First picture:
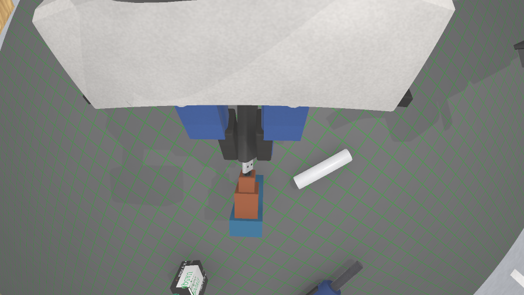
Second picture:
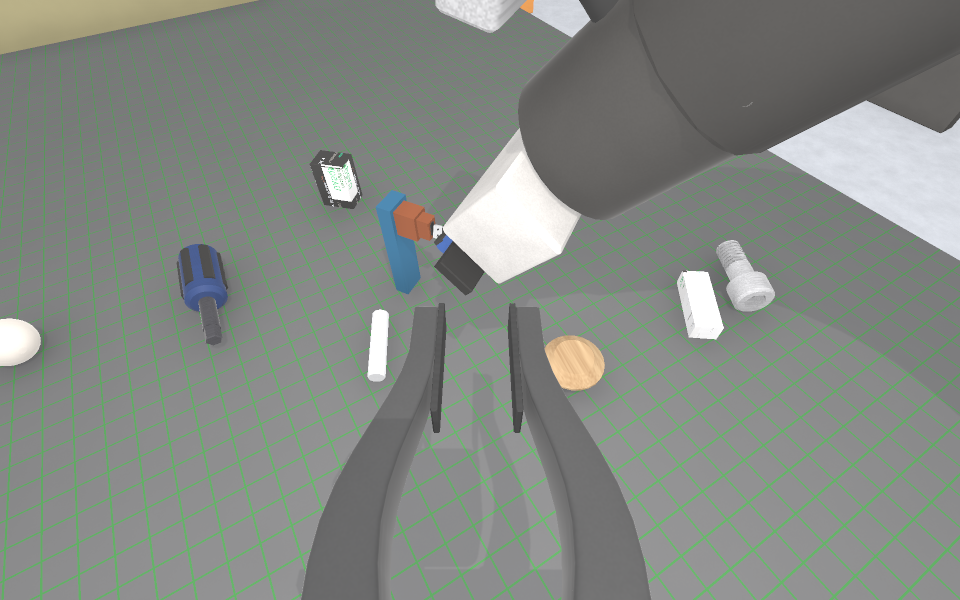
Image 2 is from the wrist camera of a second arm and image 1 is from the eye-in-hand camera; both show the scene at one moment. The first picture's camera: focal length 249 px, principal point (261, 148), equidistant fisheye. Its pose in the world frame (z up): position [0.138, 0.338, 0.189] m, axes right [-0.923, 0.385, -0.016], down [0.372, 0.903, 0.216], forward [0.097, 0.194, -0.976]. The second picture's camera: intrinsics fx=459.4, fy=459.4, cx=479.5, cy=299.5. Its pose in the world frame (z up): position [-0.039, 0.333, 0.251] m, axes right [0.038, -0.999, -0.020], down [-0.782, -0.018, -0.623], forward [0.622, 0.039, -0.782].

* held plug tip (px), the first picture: (247, 170)
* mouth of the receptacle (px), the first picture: (247, 173)
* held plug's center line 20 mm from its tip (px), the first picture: (247, 134)
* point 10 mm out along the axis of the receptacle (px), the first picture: (247, 154)
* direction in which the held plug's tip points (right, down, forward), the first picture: [-0.01, 0.95, 0.32]
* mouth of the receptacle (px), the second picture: (432, 228)
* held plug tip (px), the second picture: (434, 231)
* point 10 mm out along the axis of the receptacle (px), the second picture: (447, 233)
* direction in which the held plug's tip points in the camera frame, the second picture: [-0.89, -0.26, 0.37]
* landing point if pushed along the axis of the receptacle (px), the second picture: (432, 230)
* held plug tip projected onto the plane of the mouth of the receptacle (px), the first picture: (247, 172)
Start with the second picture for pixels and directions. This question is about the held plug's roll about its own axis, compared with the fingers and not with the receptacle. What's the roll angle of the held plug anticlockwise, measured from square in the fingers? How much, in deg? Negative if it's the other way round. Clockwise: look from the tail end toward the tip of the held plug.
-29
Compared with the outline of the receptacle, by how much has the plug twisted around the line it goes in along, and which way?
Clockwise, 29°.
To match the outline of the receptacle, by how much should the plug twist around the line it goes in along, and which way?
Anticlockwise, 29°.
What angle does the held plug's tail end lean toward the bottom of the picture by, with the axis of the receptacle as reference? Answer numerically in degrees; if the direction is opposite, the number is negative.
-5
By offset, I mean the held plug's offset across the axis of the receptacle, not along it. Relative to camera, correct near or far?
Near
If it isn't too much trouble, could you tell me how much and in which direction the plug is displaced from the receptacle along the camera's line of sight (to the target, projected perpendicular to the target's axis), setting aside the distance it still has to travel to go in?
1.2 mm away from the camera
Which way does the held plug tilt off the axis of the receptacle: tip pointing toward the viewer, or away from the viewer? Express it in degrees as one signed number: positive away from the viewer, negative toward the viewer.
4
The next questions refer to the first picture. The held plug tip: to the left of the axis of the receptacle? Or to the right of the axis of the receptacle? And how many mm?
right, 0.1 mm
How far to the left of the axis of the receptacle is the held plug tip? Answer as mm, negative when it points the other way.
-0.1
